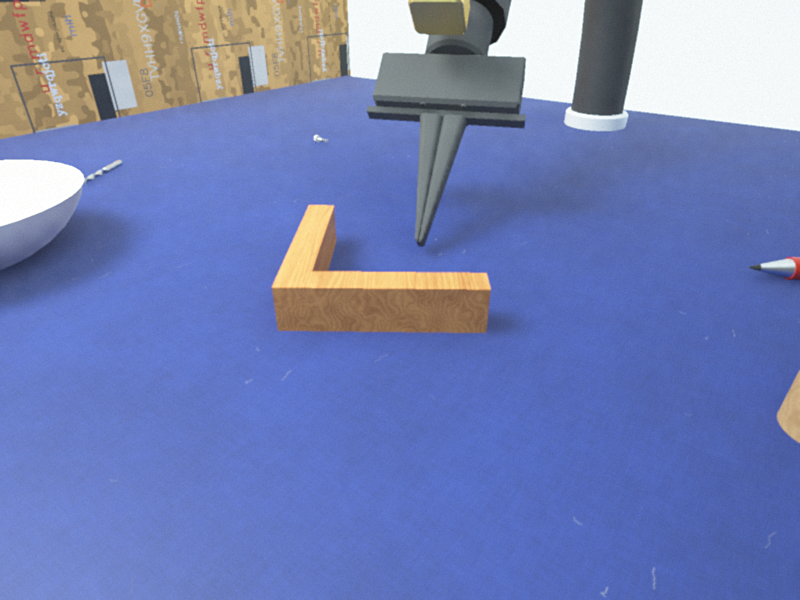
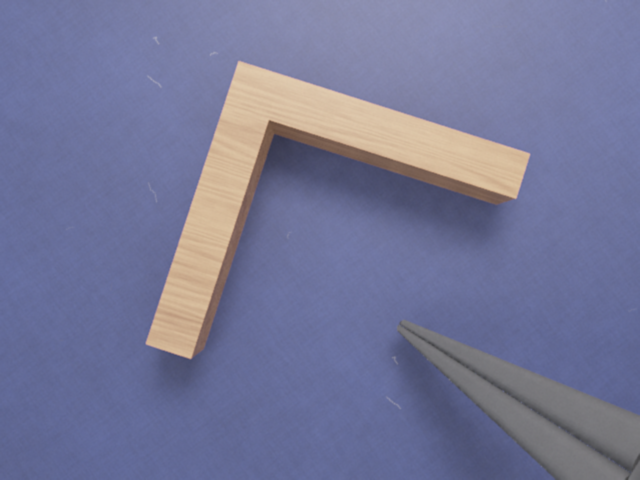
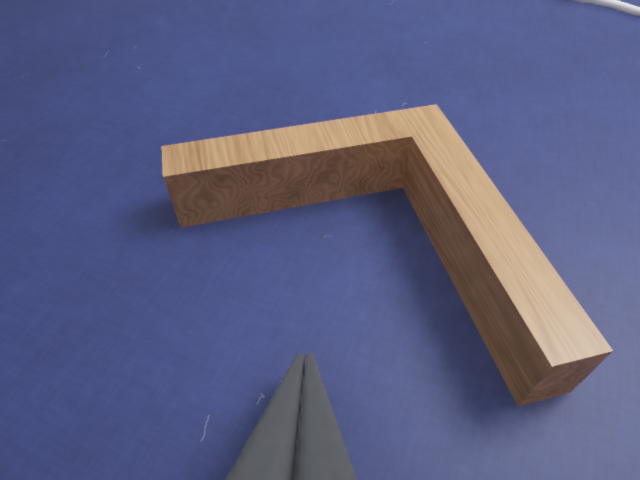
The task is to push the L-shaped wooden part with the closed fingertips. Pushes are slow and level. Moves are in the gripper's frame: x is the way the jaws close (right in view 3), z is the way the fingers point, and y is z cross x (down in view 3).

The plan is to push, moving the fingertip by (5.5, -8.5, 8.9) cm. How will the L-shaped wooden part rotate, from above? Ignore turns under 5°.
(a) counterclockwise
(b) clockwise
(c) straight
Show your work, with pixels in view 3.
The push goes from (304, 371) to (417, 144).
In view 3, it goes mostly up.
The center of mass is at (383, 200). Projected to the push's height, it's at (382, 210).
The push's line passes through the center of mass.
Pushing up, through the center of mass, slides it with almost no turn.
Answer: c

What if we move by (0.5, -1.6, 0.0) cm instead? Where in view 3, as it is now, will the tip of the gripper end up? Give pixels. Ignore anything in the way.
(319, 324)
